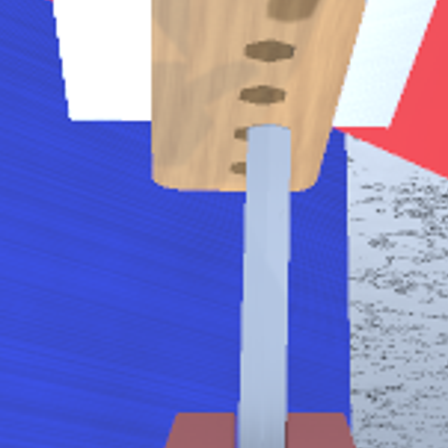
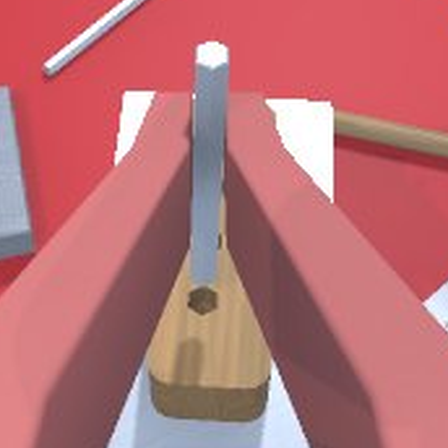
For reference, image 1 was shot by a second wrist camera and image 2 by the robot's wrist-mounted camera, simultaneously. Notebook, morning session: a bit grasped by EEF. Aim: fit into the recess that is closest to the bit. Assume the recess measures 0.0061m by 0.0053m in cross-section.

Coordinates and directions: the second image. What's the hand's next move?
Turn the bit 3 deg clockwise, as seen from its rear end. Then guide it straight in.
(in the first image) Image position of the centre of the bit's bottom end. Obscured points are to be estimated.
(269, 131)
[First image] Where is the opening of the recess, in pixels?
(269, 51)
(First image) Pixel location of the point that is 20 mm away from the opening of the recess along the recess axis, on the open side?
(268, 227)
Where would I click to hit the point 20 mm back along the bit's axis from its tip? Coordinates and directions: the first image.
(264, 315)
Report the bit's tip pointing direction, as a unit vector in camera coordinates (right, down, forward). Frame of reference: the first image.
[0.02, -0.92, 0.39]
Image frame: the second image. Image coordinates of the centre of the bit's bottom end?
(203, 275)
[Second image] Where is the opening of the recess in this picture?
(202, 300)
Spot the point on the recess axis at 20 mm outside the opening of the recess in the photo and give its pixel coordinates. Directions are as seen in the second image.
(203, 243)
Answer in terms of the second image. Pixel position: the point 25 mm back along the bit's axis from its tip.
(206, 197)
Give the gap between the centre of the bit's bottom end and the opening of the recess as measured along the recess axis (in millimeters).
9.2 mm
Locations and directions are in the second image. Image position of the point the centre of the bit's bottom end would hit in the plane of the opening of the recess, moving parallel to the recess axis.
(202, 300)
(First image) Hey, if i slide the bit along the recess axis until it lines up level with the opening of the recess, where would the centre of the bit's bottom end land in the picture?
(269, 51)
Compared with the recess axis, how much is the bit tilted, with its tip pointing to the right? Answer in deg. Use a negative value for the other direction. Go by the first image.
1
